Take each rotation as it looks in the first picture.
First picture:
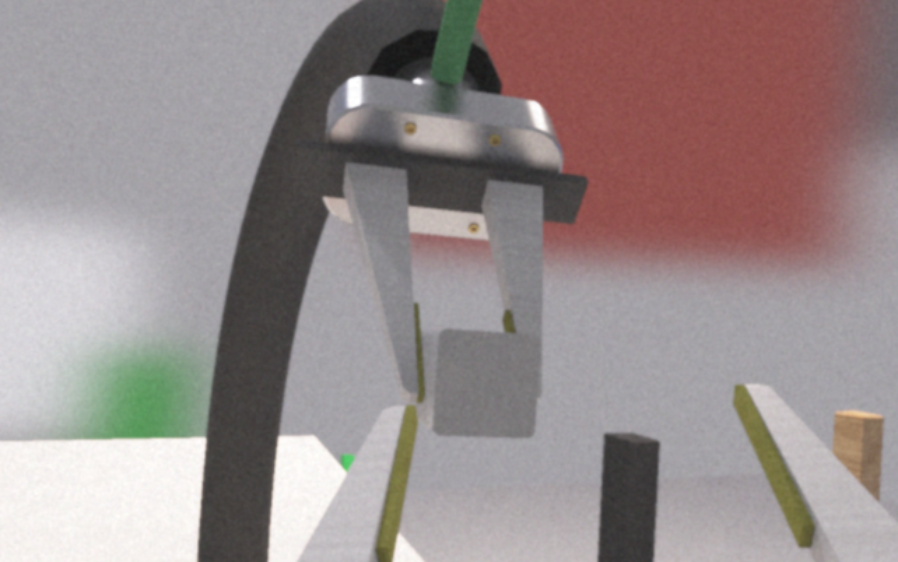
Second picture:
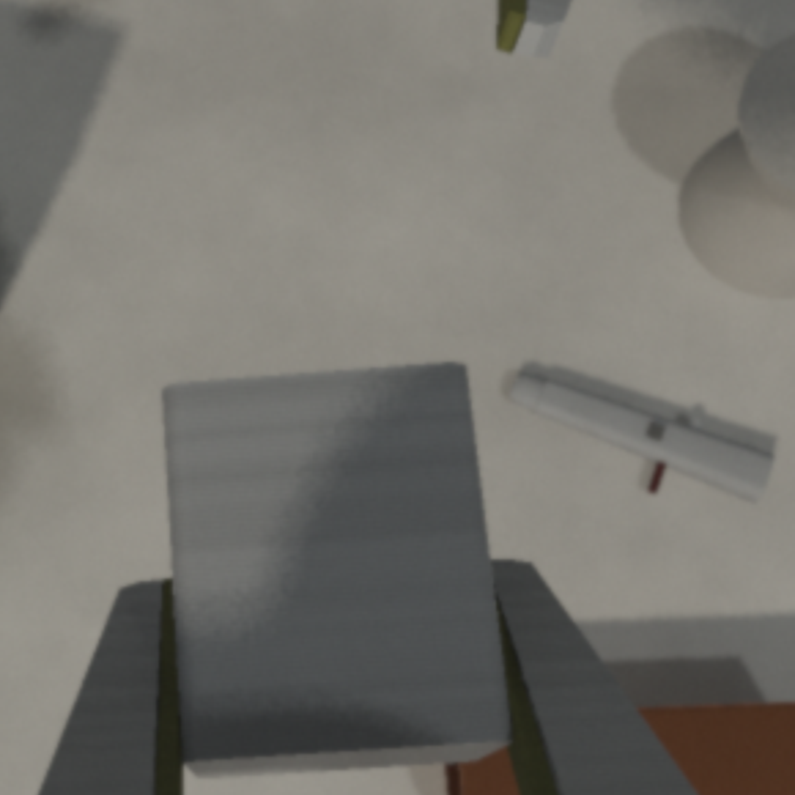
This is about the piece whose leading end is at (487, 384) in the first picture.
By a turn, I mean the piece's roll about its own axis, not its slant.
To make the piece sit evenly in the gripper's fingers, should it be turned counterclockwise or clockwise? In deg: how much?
0°
